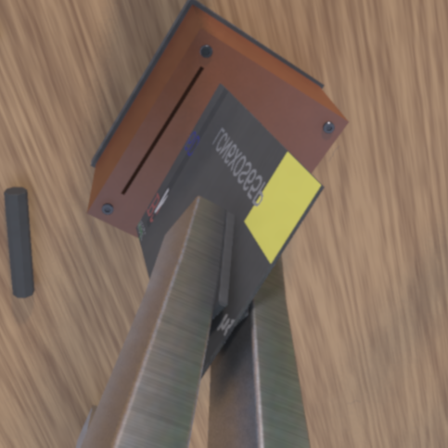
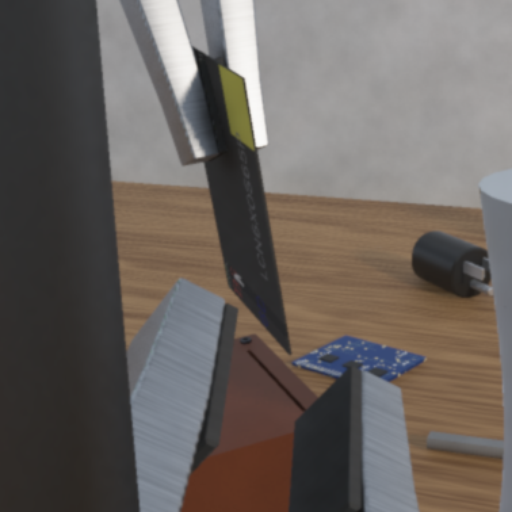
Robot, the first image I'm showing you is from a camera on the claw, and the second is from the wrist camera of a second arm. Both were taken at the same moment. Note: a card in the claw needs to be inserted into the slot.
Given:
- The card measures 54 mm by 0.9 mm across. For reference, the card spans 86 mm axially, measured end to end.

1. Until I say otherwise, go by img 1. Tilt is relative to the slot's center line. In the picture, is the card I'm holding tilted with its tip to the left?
Yes
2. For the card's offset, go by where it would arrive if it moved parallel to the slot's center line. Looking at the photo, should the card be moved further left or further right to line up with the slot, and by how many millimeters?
Further left, 4.9 mm
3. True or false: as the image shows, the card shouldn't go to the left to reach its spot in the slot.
False
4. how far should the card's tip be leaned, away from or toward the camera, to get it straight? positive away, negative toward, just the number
-2.4°
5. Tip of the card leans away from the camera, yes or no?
Yes
